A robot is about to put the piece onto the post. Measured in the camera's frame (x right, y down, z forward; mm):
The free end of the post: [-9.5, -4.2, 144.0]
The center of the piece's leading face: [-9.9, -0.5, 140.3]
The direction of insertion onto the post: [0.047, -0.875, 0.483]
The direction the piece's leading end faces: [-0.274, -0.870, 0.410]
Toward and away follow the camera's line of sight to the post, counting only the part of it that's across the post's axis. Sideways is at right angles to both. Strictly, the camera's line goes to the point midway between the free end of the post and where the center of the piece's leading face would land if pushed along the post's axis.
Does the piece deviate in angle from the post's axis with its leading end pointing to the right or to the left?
Left

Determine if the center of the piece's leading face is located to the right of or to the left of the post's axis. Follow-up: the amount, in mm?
0 mm

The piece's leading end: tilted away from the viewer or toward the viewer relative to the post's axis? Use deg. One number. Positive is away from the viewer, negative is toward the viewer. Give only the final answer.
-2

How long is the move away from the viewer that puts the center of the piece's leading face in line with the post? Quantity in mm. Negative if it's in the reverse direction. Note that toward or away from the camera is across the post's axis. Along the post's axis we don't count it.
1
